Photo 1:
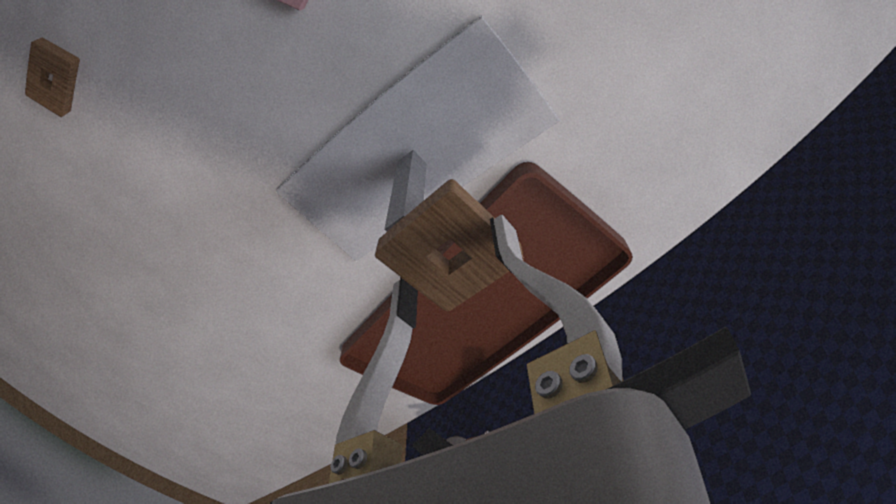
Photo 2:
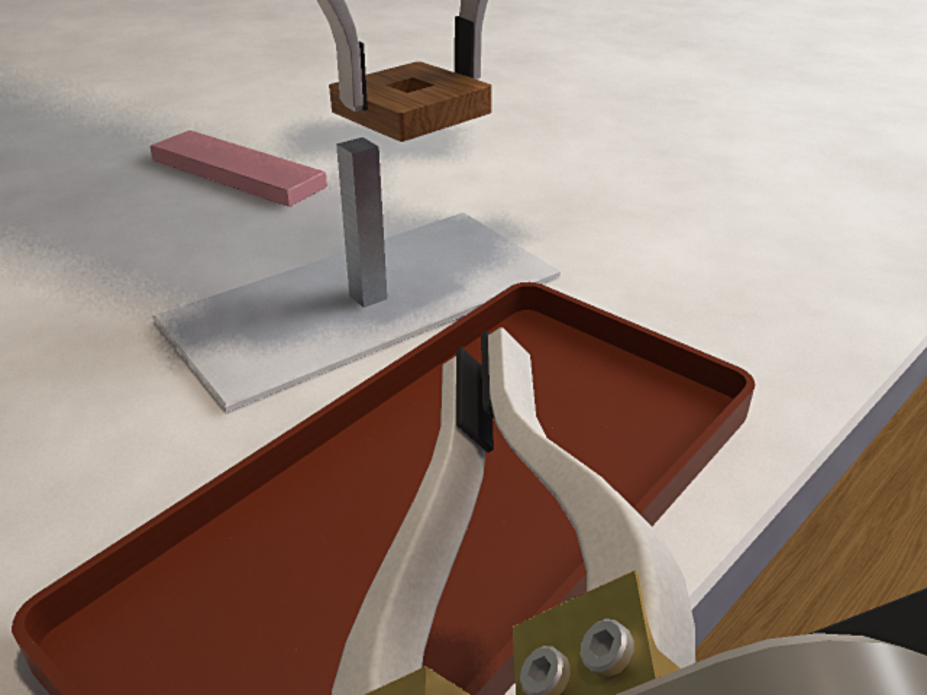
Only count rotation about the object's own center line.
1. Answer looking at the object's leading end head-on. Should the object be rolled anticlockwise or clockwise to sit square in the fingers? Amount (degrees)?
5° anticlockwise
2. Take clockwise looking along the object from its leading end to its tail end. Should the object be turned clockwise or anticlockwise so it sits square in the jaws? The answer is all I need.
anticlockwise
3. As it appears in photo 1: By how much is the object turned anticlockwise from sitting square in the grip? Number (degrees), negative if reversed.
5
